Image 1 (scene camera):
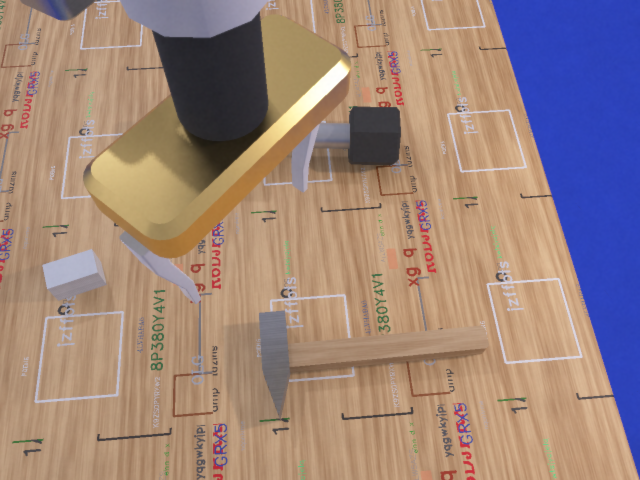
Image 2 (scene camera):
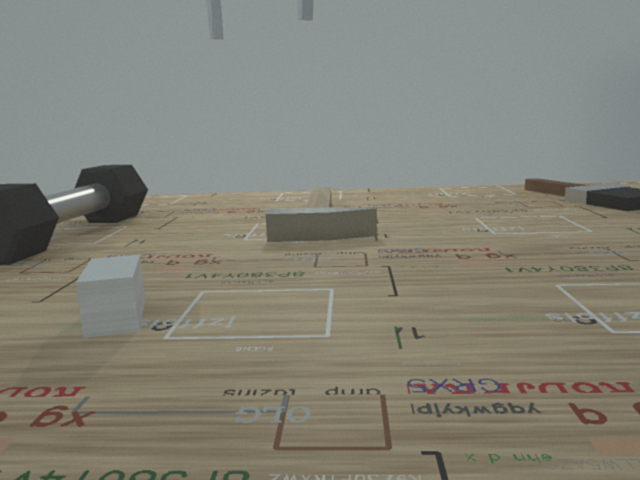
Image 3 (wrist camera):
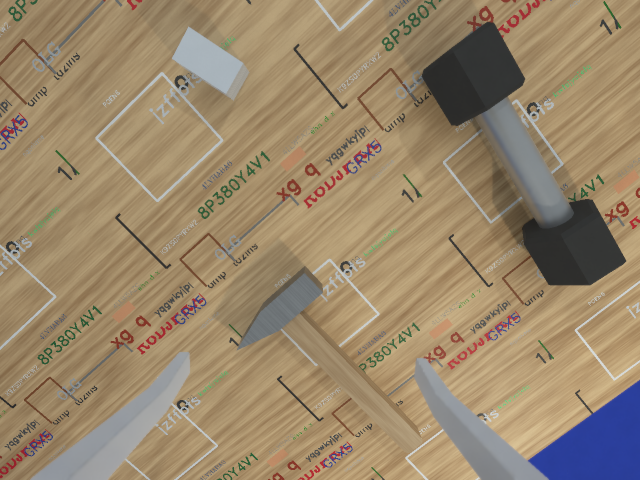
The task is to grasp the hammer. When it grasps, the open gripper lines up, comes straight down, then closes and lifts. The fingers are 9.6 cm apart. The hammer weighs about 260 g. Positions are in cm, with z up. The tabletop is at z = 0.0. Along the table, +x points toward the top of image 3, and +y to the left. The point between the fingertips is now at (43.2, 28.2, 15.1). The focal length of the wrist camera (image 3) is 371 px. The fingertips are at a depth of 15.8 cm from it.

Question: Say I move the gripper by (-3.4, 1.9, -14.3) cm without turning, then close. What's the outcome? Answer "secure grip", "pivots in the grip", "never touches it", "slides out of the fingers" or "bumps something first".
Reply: secure grip
